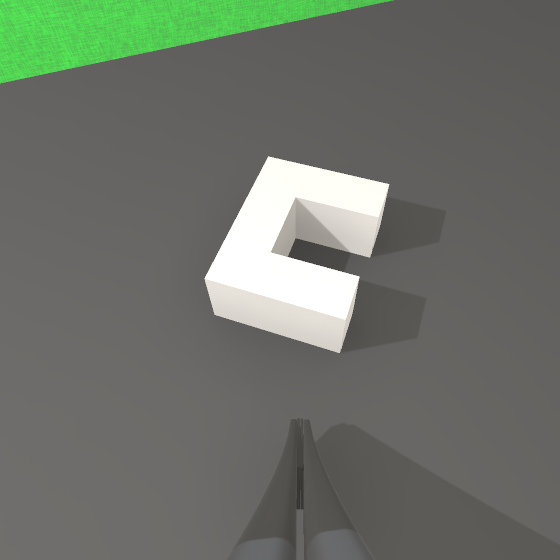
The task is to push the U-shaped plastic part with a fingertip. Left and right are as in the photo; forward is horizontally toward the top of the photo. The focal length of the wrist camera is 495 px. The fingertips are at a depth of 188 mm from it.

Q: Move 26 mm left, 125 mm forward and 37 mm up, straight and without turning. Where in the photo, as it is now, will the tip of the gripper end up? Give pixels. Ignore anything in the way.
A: (236, 138)

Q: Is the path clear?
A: No.
